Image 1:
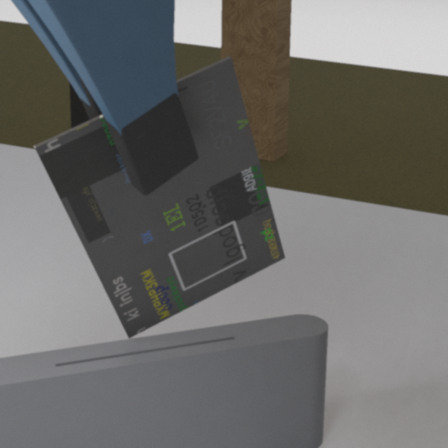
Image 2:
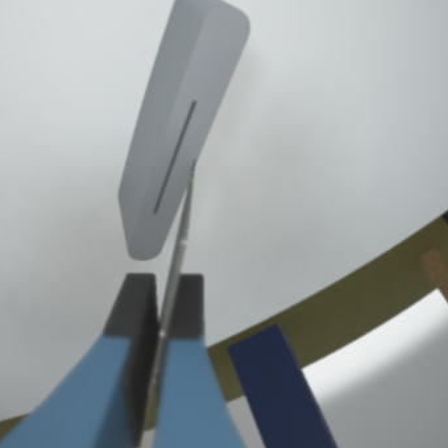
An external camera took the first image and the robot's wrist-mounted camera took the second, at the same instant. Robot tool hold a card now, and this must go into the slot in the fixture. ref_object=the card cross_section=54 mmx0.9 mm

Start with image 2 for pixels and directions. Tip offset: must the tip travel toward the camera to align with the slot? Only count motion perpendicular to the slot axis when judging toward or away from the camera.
Yes
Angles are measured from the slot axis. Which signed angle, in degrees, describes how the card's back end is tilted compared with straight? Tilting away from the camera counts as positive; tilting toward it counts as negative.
-32°
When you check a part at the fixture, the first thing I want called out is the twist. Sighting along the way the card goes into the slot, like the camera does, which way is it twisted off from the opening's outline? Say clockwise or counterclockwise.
counterclockwise
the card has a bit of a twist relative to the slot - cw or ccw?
ccw
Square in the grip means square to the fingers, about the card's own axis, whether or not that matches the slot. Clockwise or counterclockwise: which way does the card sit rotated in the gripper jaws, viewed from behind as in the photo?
Clockwise
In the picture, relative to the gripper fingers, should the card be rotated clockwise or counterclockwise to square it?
It should be rotated counterclockwise.
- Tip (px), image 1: (208, 296)
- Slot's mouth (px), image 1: (148, 351)
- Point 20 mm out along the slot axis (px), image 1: (147, 289)
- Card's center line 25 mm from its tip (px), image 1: (189, 248)
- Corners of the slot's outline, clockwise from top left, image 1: (57, 363), (231, 337), (233, 339), (58, 366)
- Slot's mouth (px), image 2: (172, 163)
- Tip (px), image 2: (180, 223)
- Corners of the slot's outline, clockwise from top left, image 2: (192, 102), (196, 102), (156, 213), (152, 213)
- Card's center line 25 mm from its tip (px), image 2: (176, 247)
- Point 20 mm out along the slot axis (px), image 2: (185, 196)
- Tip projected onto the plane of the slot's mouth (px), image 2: (173, 204)
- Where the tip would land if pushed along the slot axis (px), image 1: (207, 331)
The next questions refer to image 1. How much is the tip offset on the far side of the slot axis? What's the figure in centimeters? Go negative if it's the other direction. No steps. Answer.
1.30
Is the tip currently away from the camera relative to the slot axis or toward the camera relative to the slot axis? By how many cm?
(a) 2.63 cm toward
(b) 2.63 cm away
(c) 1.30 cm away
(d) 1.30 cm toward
c
